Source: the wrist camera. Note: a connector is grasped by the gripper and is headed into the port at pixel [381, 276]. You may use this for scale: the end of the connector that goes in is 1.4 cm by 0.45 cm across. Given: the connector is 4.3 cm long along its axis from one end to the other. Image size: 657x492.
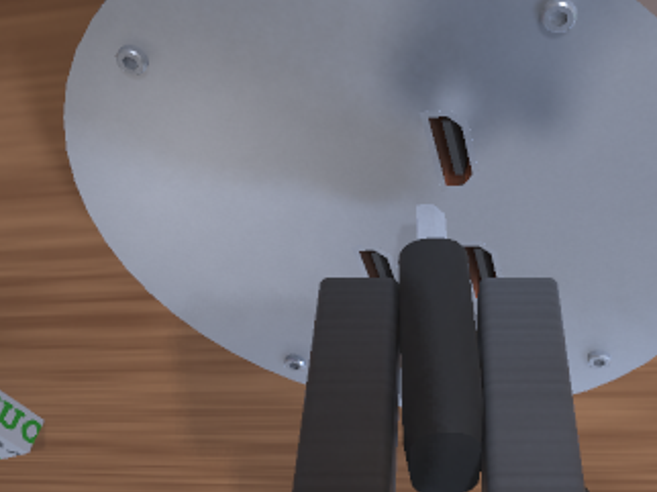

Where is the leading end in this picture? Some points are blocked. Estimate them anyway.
(430, 237)

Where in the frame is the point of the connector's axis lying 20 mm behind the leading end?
(436, 328)

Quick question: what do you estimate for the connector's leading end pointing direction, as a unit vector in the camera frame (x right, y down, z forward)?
[-0.05, -0.69, 0.72]

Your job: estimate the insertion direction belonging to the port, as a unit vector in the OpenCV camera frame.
[0.13, -0.75, 0.65]

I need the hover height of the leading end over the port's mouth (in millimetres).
11.0

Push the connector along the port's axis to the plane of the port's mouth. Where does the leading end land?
(439, 190)

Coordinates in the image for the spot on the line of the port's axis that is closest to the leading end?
(370, 321)

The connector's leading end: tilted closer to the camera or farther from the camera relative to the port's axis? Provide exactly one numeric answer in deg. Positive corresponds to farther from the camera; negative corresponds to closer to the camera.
7

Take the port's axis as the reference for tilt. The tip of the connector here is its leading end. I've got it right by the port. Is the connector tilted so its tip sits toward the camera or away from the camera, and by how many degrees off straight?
Tip away from the camera, 7°

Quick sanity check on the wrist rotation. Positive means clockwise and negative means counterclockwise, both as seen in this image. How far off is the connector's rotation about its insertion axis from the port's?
11°

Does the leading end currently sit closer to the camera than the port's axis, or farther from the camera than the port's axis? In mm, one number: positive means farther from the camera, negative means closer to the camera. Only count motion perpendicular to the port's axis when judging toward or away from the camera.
-25.3

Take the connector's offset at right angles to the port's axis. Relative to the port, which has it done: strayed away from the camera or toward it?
toward

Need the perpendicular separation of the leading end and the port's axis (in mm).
26.3
